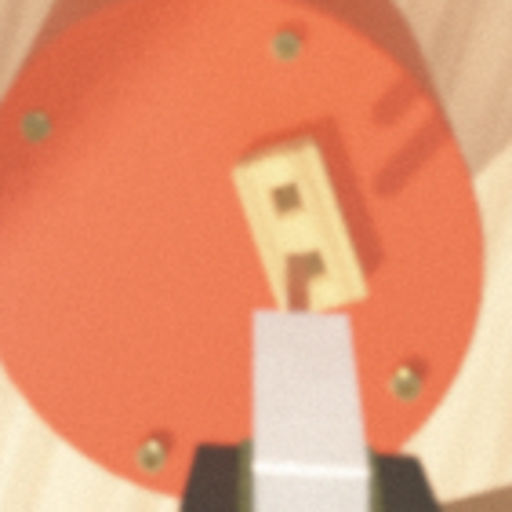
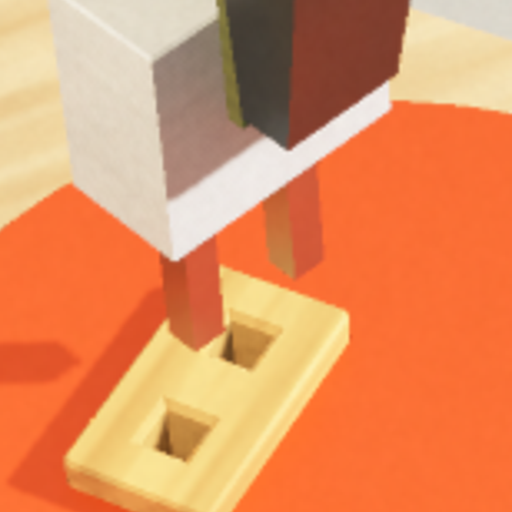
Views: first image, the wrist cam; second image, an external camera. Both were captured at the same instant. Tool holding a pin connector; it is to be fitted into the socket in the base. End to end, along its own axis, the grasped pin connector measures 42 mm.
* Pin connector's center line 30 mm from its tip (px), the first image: [306, 479]
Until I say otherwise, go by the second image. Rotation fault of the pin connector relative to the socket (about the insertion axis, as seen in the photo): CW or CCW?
CW
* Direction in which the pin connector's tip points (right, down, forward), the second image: [0.09, 0.71, 0.70]
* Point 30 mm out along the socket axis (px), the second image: [181, 149]
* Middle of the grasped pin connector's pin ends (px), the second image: [247, 295]
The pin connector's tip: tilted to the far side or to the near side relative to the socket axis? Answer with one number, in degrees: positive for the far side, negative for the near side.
0
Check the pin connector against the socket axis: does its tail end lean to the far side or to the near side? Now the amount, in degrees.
0°
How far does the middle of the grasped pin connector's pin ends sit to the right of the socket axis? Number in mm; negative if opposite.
+4
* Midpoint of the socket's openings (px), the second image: [207, 384]
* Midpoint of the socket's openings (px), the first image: [300, 233]
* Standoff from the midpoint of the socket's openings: 9 mm
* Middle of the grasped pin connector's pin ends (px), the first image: [296, 300]
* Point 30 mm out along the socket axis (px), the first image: [311, 382]
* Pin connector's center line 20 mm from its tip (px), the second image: [231, 136]
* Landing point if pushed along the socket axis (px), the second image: [253, 364]
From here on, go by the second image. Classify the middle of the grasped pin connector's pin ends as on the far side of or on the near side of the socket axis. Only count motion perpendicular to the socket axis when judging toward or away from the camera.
Far side
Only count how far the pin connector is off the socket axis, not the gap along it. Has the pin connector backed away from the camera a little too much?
Yes
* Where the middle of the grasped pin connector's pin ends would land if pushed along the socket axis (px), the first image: [293, 259]
